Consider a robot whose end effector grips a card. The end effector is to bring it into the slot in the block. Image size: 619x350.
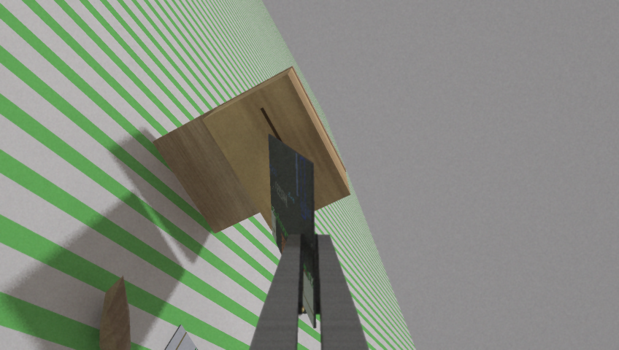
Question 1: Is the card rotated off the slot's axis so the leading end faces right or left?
Left

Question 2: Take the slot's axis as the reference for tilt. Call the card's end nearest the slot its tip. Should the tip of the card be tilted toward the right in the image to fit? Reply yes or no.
yes

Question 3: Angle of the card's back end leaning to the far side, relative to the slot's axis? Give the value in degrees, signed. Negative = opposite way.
-12

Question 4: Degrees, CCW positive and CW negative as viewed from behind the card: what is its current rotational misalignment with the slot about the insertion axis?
-27°

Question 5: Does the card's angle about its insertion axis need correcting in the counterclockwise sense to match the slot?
Yes.

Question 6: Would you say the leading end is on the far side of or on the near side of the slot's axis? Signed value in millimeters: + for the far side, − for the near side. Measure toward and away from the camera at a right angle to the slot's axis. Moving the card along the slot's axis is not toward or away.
16.6

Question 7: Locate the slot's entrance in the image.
(287, 154)

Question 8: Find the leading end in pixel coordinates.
(271, 185)

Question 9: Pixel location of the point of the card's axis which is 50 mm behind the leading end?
(290, 214)

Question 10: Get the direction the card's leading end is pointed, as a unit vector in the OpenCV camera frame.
[-0.25, -0.20, 0.95]

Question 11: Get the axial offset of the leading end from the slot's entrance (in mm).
6.9 mm

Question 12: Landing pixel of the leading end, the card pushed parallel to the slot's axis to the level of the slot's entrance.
(272, 180)

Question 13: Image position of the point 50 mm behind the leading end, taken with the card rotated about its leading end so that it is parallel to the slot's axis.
(257, 233)

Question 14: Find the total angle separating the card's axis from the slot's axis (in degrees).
17 deg
